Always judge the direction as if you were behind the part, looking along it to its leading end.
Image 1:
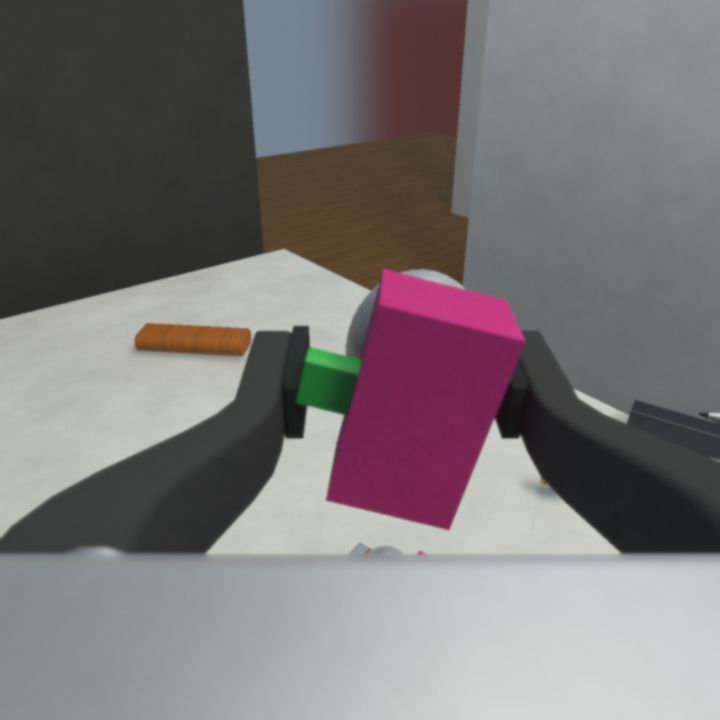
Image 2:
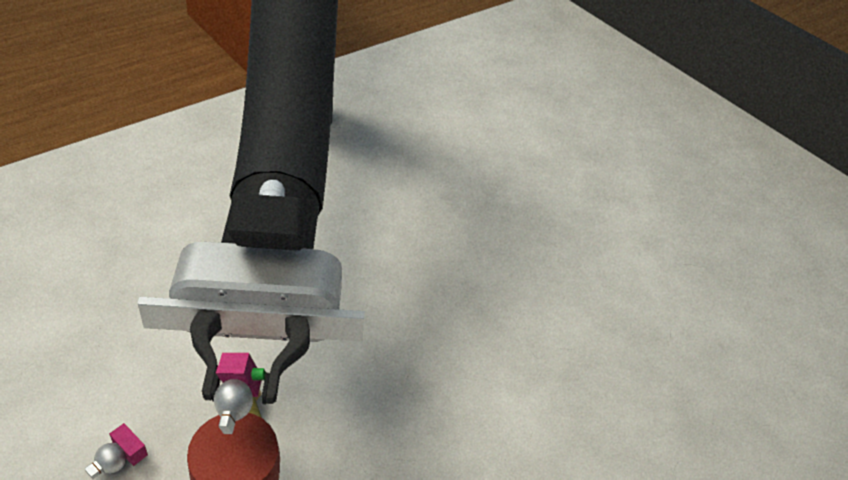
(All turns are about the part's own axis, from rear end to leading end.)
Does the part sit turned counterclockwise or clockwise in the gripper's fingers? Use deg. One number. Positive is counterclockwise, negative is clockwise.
-13
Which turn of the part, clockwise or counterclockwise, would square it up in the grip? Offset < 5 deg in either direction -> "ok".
counterclockwise
